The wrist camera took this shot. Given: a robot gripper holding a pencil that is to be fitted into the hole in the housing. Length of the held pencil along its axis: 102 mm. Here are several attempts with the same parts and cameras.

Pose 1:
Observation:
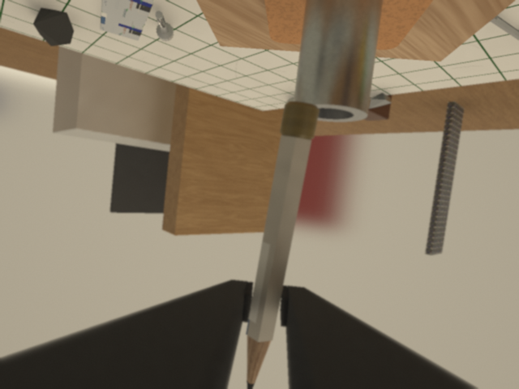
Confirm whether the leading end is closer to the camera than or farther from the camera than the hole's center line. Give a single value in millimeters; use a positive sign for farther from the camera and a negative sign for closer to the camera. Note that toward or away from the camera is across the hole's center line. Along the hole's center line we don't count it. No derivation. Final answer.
-16.3
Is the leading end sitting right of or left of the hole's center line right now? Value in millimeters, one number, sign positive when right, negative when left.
-8.8
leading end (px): (302, 104)

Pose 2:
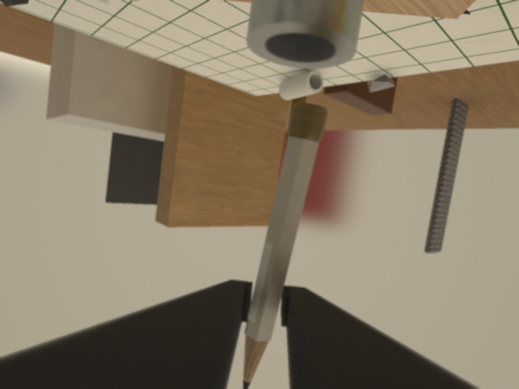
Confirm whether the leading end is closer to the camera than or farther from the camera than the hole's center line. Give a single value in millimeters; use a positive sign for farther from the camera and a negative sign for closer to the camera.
20.7
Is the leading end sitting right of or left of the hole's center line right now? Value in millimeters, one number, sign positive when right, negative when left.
5.2
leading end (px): (311, 105)

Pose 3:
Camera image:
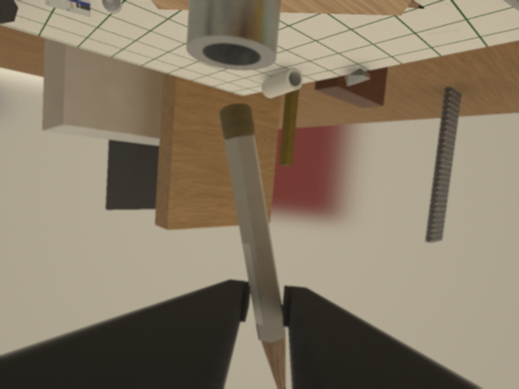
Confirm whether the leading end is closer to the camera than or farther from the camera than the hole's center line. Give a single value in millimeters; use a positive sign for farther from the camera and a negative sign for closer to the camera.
10.5
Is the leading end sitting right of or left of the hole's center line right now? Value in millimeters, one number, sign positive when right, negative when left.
2.0
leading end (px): (234, 106)

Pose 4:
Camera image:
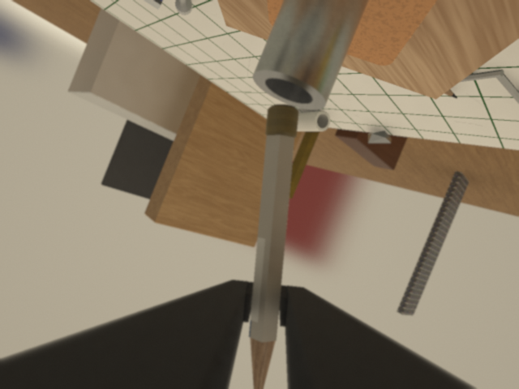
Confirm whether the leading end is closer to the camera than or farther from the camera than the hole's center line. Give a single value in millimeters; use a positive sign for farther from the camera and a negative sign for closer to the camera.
3.4
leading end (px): (283, 108)

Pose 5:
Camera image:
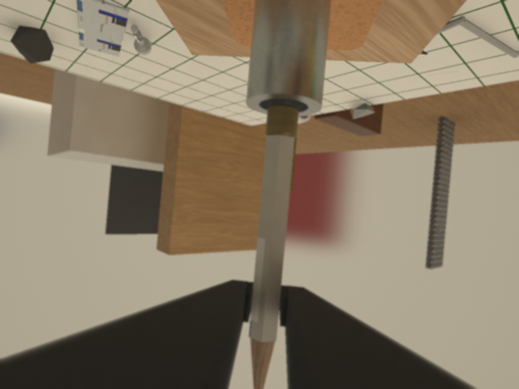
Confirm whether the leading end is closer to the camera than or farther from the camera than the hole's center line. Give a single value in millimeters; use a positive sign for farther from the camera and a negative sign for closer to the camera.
0.0
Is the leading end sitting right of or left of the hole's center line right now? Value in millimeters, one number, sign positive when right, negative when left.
0.0
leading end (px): (283, 108)

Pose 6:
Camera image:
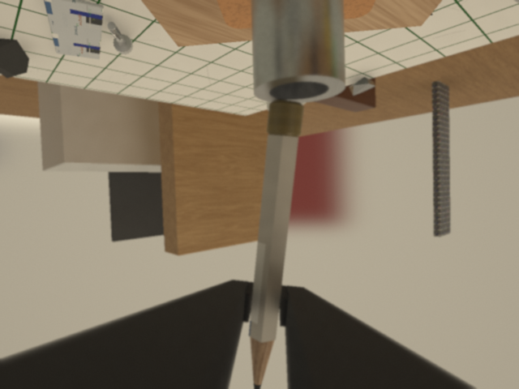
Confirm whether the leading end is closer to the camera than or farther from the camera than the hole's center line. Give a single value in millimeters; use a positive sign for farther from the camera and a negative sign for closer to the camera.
6.3
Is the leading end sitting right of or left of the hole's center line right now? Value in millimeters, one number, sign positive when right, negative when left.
-3.5
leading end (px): (286, 102)

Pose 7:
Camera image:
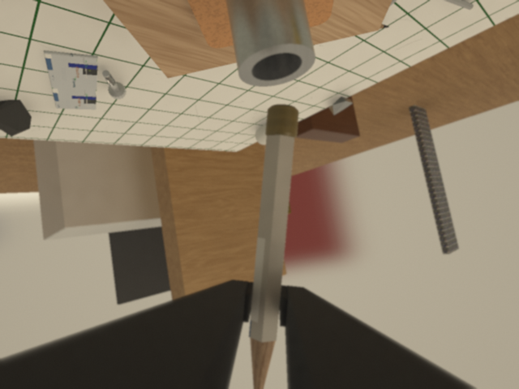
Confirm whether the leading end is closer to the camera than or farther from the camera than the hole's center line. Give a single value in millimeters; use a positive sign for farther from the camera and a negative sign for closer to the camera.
4.2
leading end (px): (283, 108)

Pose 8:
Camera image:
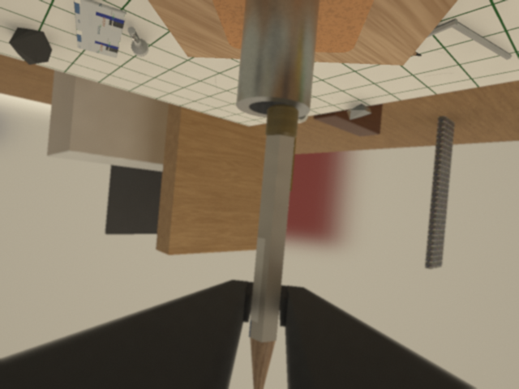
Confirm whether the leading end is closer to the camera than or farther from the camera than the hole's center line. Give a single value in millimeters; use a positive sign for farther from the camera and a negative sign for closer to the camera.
-2.6
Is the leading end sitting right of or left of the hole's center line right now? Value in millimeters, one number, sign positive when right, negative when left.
3.6
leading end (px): (283, 108)
